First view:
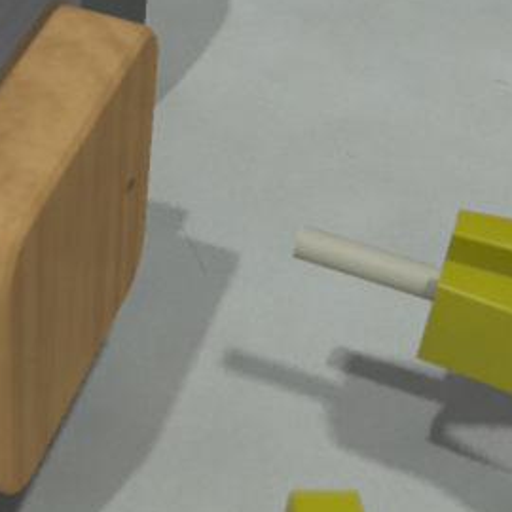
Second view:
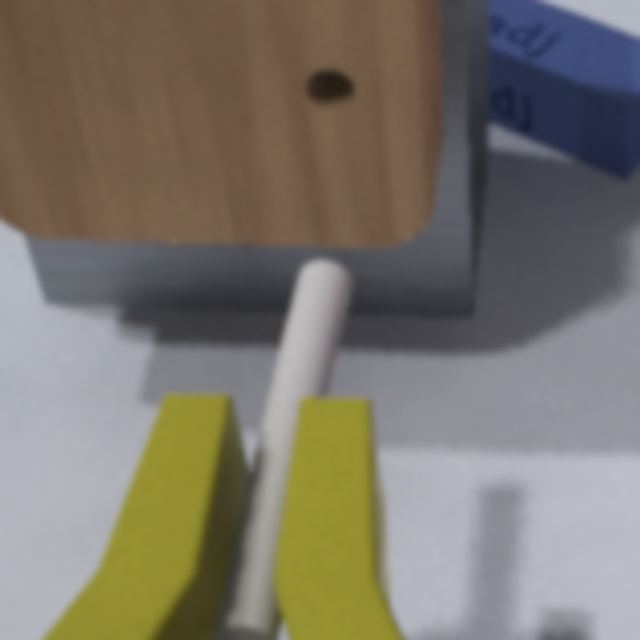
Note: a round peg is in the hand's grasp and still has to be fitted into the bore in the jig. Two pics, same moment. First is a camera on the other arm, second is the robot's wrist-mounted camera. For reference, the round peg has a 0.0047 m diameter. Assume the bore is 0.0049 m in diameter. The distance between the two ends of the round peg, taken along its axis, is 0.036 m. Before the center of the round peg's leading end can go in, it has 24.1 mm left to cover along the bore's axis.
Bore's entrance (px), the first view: (128, 195)
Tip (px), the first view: (298, 241)
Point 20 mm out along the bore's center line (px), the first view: (266, 233)
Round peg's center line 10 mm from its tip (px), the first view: (367, 262)
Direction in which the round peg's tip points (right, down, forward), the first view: [-0.93, -0.32, 0.20]
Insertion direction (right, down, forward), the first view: [-0.94, -0.29, 0.18]
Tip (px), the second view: (326, 279)
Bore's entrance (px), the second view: (330, 89)
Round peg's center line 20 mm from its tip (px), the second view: (283, 461)
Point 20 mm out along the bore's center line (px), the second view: (297, 227)
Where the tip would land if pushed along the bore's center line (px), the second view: (361, 108)
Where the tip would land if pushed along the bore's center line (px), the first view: (135, 195)

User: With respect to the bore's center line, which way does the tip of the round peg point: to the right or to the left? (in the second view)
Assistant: Right

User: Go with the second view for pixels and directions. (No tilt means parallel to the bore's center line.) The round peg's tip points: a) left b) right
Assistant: b

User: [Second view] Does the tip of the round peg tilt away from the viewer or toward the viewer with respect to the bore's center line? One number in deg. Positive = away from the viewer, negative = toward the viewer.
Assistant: -1

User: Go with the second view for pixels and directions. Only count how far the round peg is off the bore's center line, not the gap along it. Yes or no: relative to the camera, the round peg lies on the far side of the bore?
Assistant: Yes
